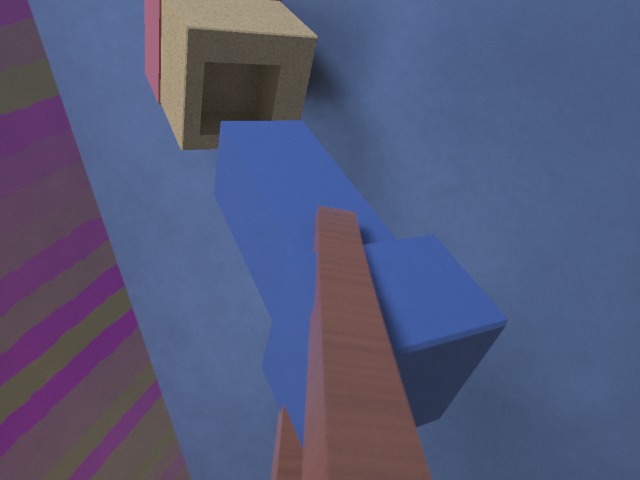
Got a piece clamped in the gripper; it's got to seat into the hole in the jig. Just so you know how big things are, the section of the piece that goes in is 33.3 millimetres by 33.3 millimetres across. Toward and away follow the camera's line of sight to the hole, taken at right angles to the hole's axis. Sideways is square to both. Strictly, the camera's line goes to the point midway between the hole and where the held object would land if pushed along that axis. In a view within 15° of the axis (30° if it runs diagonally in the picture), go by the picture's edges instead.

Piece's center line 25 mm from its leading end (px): x=279, y=194
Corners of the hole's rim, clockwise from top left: x=204, y=61, x=281, y=65, x=269, y=133, x=199, y=135
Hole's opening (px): x=239, y=100
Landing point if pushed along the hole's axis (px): x=229, y=113
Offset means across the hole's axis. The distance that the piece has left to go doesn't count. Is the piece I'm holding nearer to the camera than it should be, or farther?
It's farther than it should be.
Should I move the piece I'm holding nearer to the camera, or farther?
I should move it nearer.
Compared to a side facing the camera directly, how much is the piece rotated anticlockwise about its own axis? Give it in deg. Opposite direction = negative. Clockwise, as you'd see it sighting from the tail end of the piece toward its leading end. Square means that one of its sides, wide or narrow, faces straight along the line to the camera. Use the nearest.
-34
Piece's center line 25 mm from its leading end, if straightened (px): x=279, y=194
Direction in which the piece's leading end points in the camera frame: [-0.41, -0.65, 0.64]
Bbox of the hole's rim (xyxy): [199, 61, 281, 135]
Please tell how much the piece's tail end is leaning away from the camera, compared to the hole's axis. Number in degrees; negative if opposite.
0
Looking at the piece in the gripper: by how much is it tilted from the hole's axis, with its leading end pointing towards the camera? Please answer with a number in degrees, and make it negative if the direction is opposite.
0
